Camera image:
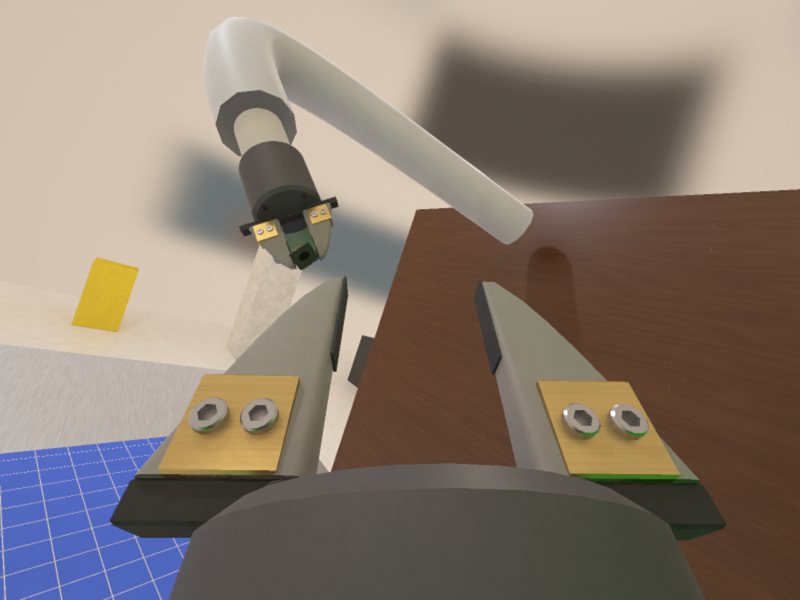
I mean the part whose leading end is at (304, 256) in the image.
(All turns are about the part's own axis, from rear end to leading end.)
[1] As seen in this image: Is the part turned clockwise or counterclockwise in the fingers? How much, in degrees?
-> 16.0 deg counterclockwise

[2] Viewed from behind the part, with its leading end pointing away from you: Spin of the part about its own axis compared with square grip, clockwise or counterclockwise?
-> Clockwise

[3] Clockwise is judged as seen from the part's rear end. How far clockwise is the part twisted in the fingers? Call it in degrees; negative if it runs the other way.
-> 16.0

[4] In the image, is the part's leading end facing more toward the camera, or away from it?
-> Toward

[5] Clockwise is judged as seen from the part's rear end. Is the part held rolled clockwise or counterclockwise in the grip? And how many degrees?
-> 16.0 deg clockwise
